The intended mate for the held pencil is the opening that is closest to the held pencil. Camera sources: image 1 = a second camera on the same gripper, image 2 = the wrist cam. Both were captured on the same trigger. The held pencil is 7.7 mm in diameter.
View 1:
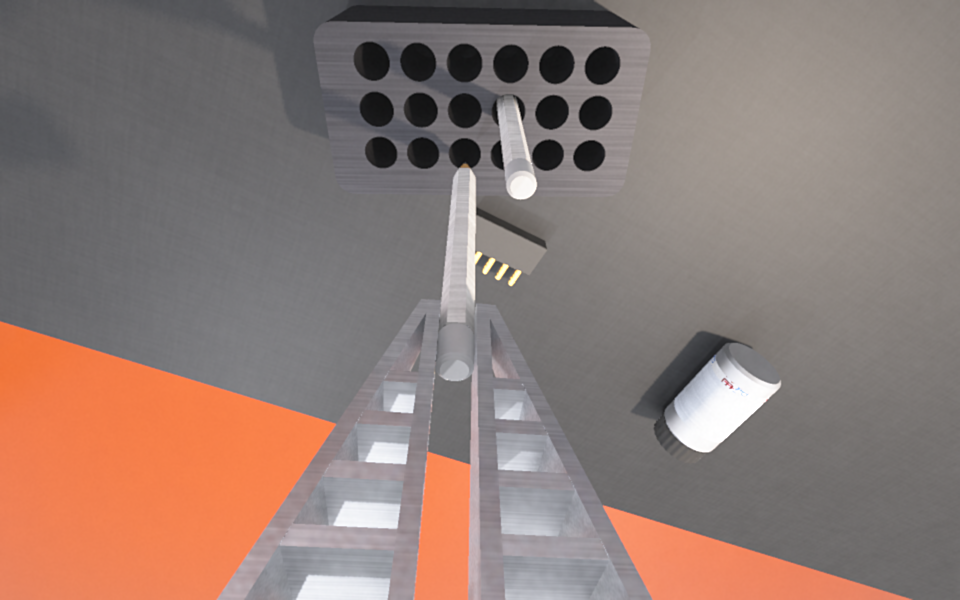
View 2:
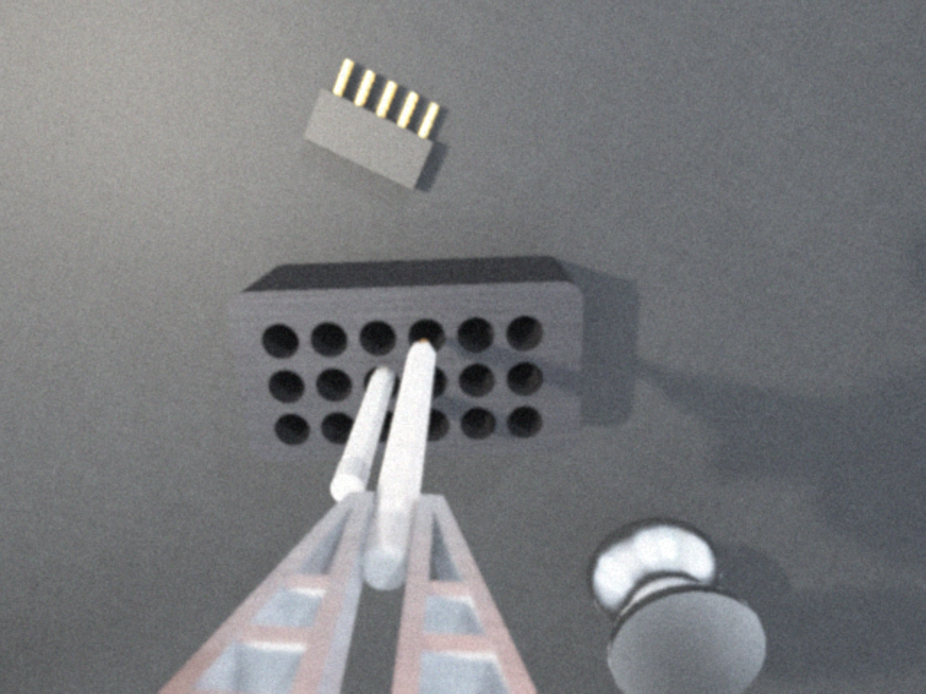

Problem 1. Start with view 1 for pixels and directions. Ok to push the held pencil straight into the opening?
Yes. It's lined up and straight, so guide it straight in.
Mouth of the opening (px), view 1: [464, 154]
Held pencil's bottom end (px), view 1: [465, 163]
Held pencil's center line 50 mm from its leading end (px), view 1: [461, 227]
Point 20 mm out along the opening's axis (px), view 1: [463, 174]
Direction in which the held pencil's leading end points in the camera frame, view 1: [-0.01, -0.60, 0.80]
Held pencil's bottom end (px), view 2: [424, 339]
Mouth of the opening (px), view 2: [426, 336]
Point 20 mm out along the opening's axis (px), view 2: [423, 357]
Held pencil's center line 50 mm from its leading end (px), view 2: [413, 406]
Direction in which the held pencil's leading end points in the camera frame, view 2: [0.00, -0.33, 0.95]
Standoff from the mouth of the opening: 7 mm
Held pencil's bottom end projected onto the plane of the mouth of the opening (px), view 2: [425, 333]
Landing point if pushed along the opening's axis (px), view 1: [465, 157]
